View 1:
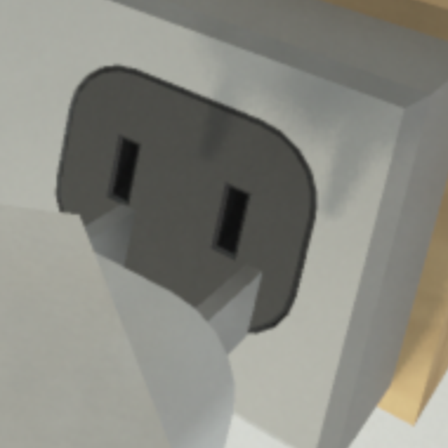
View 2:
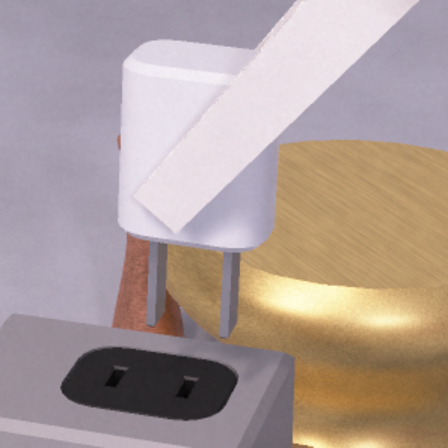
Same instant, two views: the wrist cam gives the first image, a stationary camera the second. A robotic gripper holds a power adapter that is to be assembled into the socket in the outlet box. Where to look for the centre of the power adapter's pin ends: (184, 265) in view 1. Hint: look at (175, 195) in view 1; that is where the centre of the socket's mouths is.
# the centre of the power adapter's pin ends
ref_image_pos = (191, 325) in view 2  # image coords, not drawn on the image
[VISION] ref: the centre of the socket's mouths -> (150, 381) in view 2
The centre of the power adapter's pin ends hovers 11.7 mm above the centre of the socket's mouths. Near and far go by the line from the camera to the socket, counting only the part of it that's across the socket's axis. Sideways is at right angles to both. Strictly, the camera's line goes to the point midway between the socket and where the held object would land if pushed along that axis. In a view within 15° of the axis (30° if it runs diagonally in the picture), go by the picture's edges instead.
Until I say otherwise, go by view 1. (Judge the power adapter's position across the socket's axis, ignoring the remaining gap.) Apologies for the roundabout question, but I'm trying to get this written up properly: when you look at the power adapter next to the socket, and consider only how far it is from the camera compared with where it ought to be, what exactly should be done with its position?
Move it farther from the camera
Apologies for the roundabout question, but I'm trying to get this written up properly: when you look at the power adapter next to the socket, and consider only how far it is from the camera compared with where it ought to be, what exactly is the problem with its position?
It's too close to the camera
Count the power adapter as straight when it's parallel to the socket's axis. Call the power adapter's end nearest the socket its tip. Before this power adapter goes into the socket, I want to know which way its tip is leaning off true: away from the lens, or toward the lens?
Away from the lens
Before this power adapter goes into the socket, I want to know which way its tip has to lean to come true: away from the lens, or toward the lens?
Toward the lens
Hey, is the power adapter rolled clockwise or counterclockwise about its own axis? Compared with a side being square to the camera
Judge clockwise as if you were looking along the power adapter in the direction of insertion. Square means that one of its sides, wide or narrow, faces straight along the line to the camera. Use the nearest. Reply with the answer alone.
Counterclockwise
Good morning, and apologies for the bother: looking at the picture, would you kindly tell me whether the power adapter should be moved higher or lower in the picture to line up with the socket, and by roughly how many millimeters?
Higher, by 5.8 mm
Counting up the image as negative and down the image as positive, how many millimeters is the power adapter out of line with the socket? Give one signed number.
+5.8 mm
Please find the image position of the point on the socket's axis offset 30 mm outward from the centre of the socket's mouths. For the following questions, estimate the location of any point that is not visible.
(2, 308)
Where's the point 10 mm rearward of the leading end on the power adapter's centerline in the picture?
(131, 307)
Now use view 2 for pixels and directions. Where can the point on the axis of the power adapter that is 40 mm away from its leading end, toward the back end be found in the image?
(201, 103)
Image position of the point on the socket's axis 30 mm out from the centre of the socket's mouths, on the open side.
(152, 221)
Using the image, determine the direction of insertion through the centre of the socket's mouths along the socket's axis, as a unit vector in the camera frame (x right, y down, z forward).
[-0.01, 0.95, 0.30]
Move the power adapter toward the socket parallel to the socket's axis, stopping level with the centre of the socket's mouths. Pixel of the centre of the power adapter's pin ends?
(190, 387)
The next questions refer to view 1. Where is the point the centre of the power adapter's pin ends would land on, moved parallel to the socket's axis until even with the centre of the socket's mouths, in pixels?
(238, 223)
